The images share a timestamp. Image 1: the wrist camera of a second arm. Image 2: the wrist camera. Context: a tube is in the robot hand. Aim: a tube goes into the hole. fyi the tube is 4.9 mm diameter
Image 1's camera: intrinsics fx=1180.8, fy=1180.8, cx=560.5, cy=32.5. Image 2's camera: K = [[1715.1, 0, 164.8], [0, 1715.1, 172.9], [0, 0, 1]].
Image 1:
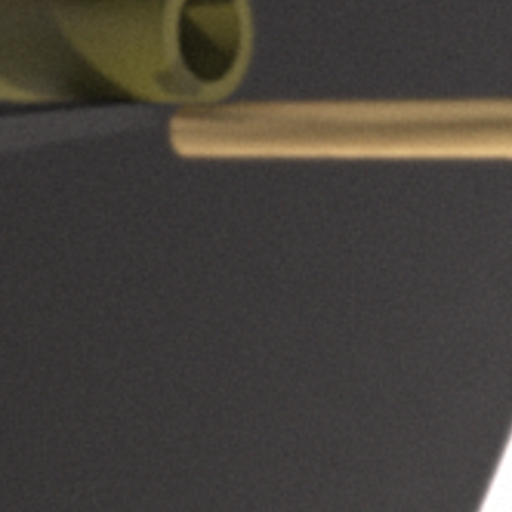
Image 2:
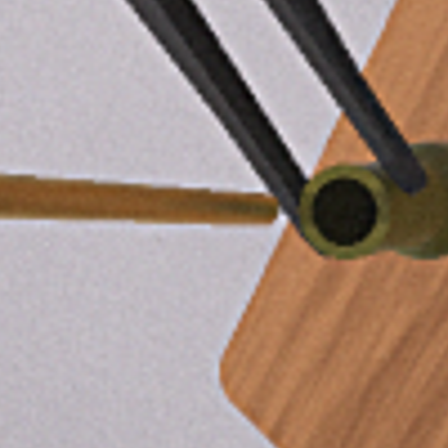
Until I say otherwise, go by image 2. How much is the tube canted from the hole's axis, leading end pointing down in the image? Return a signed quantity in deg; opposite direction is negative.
4
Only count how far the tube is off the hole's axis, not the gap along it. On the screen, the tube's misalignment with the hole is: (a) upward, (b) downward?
(a) upward
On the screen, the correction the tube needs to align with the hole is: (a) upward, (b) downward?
(b) downward
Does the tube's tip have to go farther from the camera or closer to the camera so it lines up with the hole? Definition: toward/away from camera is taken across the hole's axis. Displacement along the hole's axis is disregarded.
Closer
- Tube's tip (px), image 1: (188, 129)
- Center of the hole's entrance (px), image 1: (210, 32)
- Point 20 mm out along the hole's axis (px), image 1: (385, 30)
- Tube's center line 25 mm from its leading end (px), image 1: (417, 127)
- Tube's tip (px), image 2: (264, 210)
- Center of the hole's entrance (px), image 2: (344, 211)
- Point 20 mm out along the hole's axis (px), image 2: (297, 218)
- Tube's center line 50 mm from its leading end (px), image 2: (113, 202)
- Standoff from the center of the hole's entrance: 0.003 m
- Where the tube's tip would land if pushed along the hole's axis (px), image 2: (270, 209)
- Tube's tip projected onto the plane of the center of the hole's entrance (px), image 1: (165, 128)
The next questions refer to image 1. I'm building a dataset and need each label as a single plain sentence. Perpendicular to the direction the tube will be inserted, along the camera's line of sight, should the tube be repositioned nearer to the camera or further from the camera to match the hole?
It should be repositioned further from the camera.
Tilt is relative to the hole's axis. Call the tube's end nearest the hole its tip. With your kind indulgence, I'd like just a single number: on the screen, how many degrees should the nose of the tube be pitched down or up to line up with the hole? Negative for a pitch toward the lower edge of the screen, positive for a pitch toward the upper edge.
+2°
